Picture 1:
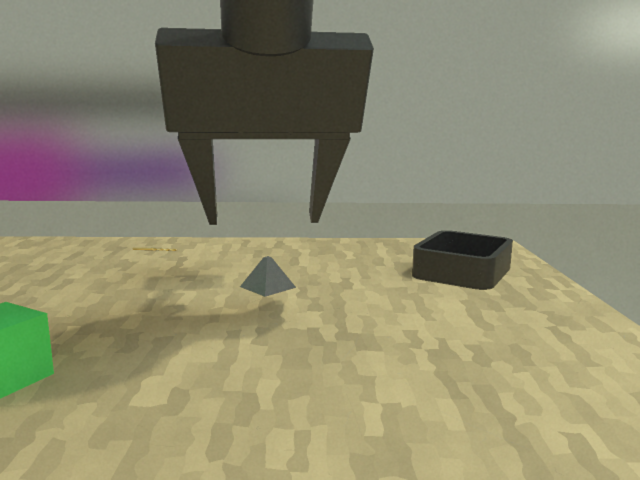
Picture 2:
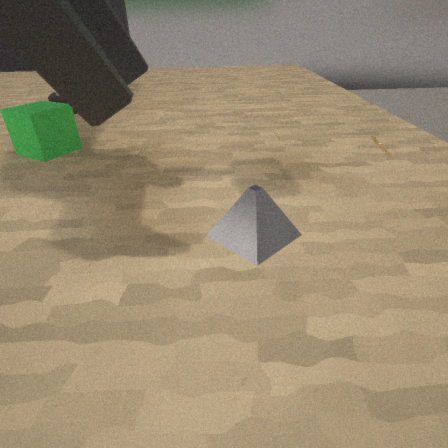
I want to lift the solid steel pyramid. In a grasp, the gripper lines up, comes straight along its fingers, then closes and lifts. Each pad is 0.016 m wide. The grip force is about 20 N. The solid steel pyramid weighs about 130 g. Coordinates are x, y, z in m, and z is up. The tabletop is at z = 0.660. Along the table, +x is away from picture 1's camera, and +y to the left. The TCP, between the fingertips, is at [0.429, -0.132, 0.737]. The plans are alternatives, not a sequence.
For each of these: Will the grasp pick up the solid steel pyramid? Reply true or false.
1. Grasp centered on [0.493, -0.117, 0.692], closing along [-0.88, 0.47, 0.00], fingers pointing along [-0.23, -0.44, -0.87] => false
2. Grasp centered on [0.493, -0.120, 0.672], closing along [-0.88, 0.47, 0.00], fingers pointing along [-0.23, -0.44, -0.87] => false
